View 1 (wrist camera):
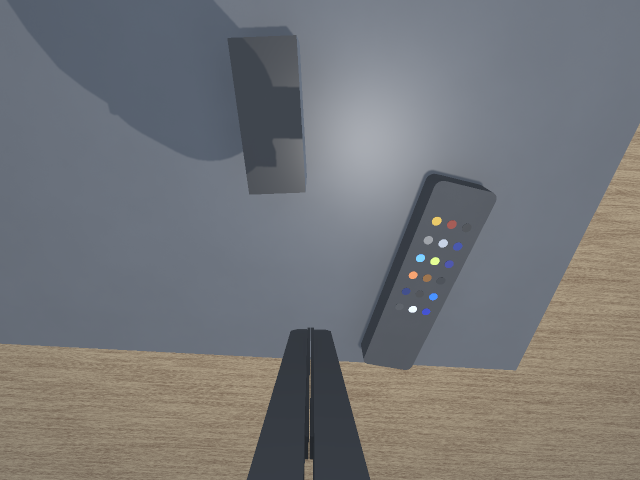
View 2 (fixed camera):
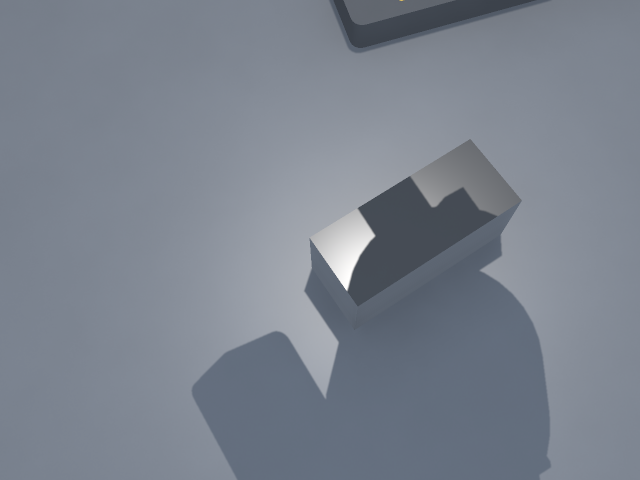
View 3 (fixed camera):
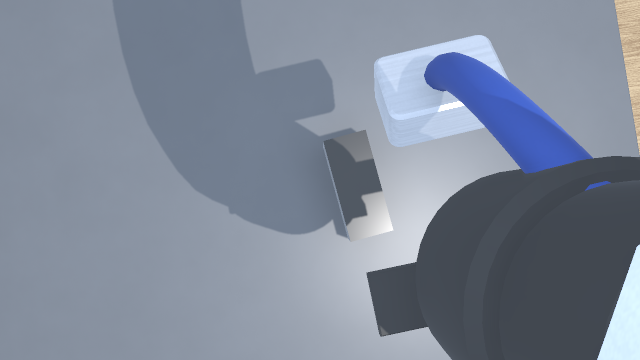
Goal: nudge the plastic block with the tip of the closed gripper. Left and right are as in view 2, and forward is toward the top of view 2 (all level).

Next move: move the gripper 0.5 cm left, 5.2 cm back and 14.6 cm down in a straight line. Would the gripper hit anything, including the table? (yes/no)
yes
